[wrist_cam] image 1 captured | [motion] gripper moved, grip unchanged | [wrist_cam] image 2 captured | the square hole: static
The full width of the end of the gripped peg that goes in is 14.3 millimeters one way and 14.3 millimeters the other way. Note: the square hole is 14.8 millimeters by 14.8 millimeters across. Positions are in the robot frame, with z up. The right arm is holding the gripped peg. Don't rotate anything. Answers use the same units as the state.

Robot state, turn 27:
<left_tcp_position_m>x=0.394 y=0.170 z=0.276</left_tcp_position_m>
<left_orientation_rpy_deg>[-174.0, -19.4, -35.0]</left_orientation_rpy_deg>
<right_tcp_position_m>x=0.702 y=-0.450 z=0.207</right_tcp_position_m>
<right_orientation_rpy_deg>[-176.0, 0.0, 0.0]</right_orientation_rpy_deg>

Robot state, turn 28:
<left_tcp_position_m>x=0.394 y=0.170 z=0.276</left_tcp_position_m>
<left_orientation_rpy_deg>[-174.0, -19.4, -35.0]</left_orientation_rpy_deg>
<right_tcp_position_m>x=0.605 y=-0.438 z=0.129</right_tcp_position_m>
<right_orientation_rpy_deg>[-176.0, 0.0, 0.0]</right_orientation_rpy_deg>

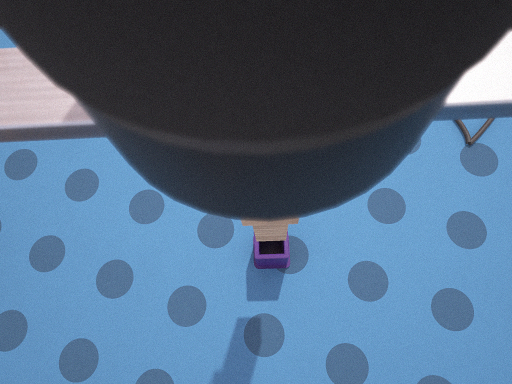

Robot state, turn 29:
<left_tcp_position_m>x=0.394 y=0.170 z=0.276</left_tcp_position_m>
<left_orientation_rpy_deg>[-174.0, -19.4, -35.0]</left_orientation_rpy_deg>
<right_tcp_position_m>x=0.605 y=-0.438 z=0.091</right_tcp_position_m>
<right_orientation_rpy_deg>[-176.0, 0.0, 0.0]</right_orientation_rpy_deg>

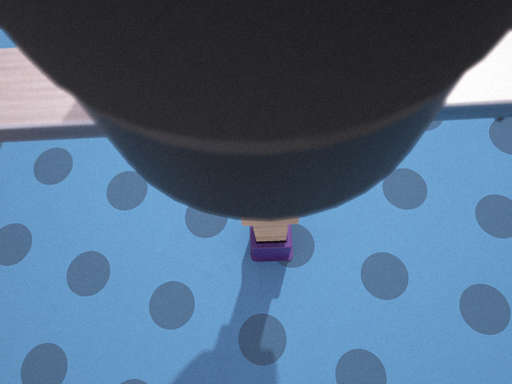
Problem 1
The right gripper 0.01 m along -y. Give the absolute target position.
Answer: x=0.605 y=-0.448 z=0.091
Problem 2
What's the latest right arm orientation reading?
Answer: [-176.0, 0.0, 0.0]
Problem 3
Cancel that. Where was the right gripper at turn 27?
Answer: x=0.702 y=-0.450 z=0.207
